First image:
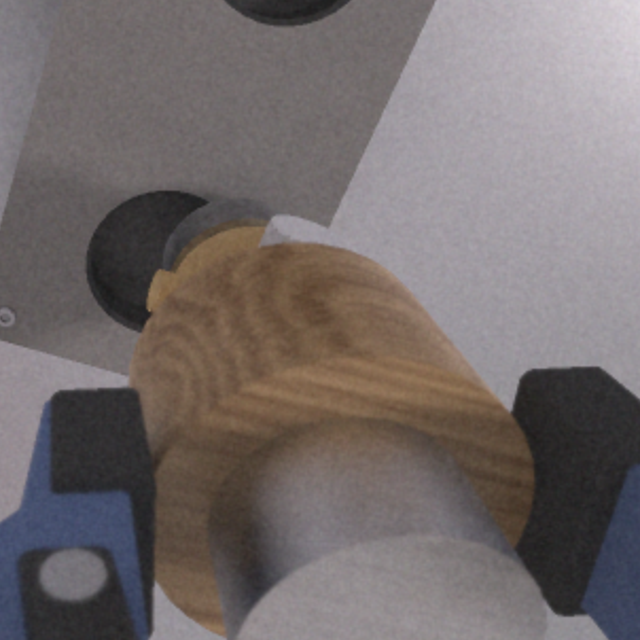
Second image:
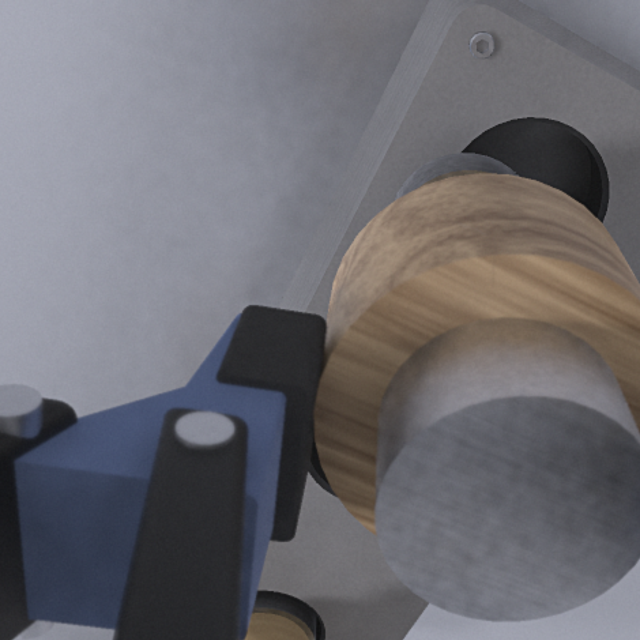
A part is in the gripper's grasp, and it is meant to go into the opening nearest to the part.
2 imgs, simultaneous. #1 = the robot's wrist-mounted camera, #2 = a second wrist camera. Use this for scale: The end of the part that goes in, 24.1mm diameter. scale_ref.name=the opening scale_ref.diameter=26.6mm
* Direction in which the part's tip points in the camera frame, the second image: [-0.04, -0.51, 0.86]
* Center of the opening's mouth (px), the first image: [164, 266]
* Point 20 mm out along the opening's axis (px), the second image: [547, 251]
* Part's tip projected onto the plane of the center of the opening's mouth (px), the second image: [459, 211]
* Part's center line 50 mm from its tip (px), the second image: [488, 363]
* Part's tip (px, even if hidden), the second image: [461, 218]
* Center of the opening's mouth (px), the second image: [526, 201]
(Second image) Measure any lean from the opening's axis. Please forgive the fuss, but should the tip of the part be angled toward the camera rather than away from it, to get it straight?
Yes
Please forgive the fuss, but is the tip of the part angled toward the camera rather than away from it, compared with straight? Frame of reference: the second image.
No
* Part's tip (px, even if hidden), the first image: [228, 255]
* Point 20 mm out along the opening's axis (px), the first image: [171, 316]
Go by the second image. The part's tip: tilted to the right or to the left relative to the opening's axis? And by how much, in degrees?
Right, 1.0°
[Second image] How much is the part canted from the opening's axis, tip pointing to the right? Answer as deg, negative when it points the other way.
+1.0
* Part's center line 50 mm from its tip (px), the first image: [300, 434]
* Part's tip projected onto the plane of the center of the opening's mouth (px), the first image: [226, 248]
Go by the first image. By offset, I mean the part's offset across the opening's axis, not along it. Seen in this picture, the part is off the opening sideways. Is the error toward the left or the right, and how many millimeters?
Toward the right, 11.4 mm
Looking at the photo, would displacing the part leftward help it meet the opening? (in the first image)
Yes
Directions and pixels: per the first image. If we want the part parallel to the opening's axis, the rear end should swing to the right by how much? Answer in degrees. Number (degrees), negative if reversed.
-1.8
